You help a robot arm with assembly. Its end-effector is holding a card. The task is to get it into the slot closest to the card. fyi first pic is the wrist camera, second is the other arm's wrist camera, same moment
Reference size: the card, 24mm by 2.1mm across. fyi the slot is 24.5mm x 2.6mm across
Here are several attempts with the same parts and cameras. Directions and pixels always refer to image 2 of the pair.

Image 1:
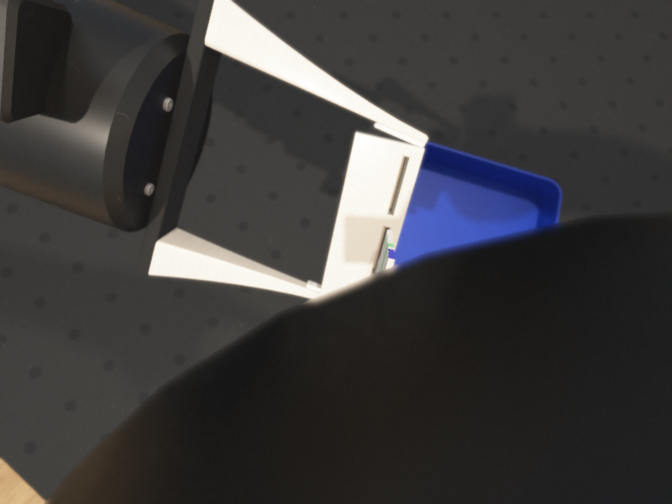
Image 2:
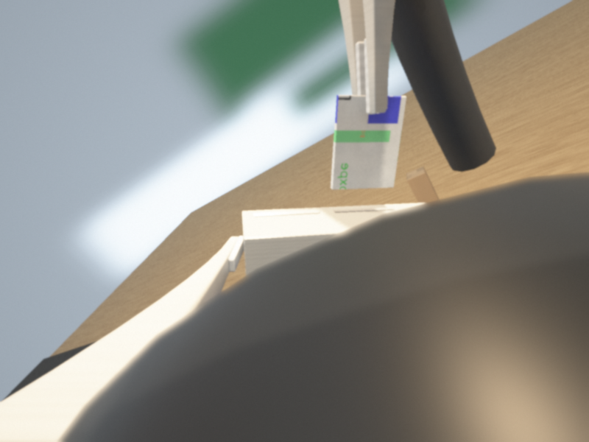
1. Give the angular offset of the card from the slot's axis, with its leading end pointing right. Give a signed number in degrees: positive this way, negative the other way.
-1
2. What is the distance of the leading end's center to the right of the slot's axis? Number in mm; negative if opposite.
-2.0

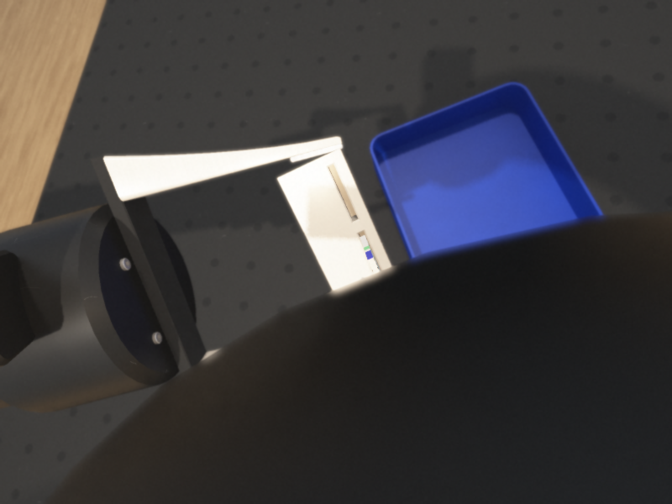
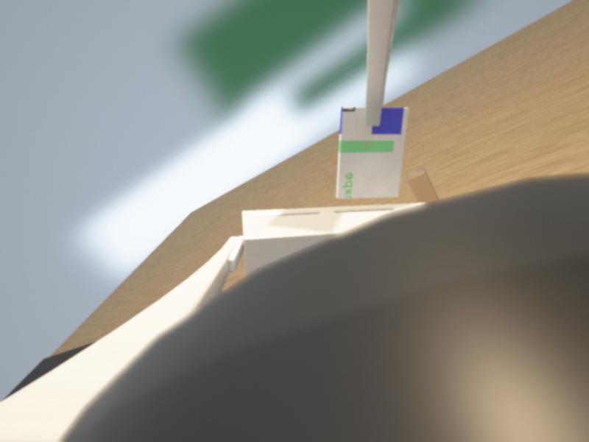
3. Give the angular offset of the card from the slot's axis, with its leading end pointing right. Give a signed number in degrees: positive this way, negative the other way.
0
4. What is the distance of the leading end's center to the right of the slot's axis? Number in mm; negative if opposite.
0.1
